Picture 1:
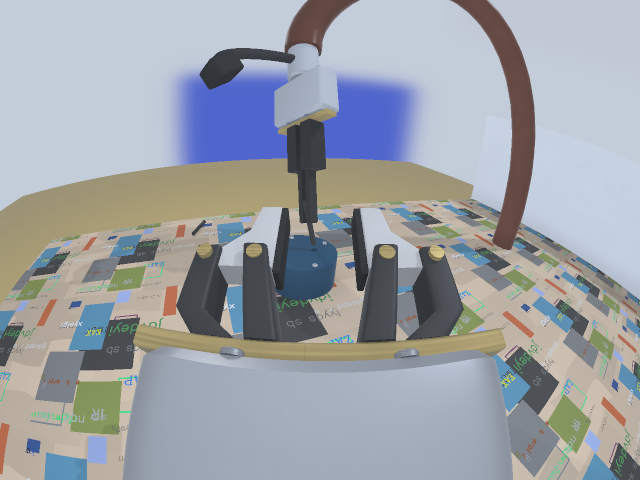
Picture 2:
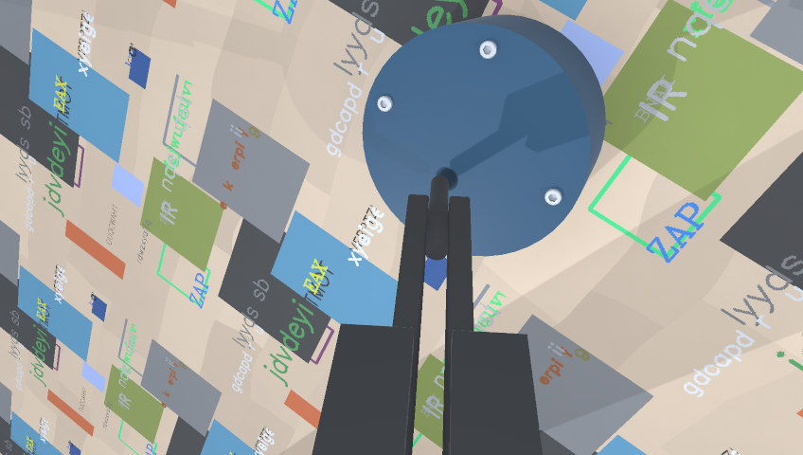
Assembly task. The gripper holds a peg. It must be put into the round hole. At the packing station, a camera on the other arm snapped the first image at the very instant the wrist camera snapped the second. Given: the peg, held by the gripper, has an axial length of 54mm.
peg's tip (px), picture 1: [313, 244]
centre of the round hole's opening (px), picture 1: [313, 249]
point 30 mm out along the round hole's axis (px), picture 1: [315, 227]
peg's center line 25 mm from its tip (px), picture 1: [309, 224]
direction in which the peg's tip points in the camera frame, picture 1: [0.19, 0.95, 0.23]
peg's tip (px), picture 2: [439, 183]
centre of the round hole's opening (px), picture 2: [446, 178]
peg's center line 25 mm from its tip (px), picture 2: [438, 210]
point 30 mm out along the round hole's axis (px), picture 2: [414, 206]
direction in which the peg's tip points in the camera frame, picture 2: [0.07, -0.42, 0.91]
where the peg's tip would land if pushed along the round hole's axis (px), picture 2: [446, 177]
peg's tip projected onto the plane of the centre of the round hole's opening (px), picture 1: [313, 249]

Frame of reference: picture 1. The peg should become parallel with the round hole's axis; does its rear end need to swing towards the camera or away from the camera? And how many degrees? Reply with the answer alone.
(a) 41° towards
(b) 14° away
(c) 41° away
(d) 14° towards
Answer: d

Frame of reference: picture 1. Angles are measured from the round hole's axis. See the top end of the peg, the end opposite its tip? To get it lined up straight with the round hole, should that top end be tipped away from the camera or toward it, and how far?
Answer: Toward the camera, 14 degrees.

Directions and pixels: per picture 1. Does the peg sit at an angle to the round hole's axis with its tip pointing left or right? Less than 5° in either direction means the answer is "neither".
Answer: right

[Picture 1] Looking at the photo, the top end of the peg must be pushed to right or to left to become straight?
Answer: right
